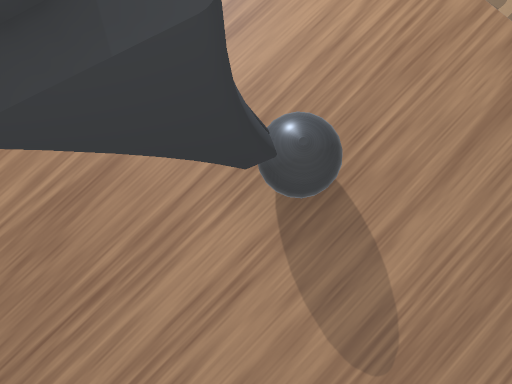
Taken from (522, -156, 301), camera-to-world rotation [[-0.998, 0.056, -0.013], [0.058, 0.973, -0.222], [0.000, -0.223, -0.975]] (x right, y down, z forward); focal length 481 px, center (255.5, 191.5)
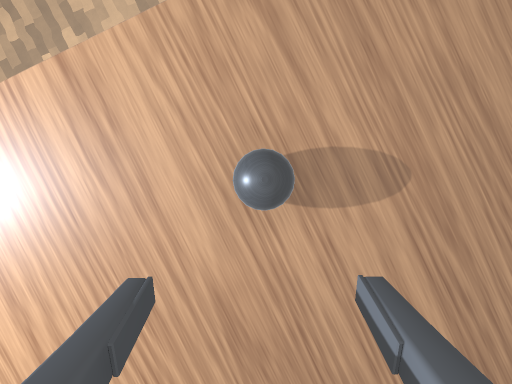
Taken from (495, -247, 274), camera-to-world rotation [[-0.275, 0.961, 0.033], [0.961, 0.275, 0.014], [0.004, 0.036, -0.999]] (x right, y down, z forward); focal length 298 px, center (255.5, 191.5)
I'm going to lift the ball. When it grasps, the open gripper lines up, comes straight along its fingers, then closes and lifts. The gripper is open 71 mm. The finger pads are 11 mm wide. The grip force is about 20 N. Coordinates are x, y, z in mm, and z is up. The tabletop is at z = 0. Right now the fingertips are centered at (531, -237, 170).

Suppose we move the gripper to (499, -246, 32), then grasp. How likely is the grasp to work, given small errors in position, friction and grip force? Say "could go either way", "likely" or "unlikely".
could go either way

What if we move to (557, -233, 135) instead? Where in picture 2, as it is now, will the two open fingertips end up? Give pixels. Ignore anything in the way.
(172, 316) and (322, 315)

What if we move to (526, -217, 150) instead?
(218, 272) and (386, 271)

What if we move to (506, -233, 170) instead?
(183, 224) and (386, 223)

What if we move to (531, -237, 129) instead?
(182, 258) and (327, 257)

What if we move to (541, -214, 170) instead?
(209, 332) and (409, 331)

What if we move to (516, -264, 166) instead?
(96, 224) and (291, 223)

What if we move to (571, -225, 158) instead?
(166, 380) and (343, 379)
